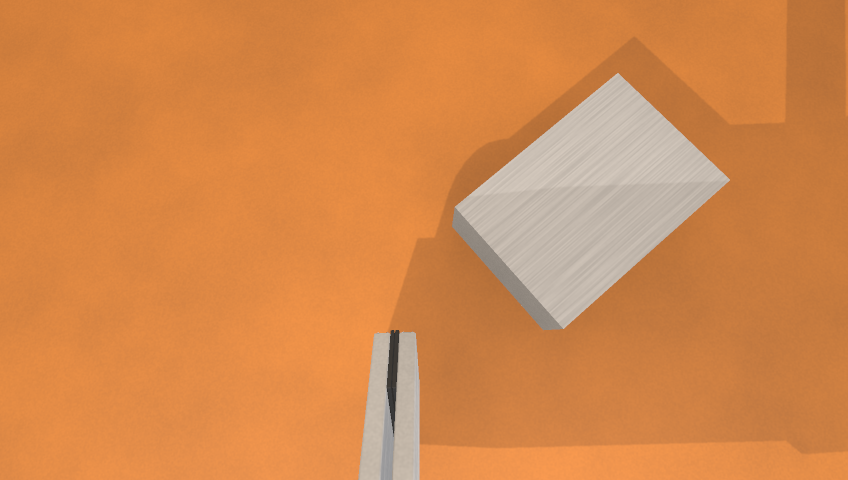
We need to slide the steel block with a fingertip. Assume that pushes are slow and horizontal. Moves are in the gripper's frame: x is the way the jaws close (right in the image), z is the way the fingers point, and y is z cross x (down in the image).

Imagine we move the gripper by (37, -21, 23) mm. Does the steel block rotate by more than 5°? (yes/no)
no
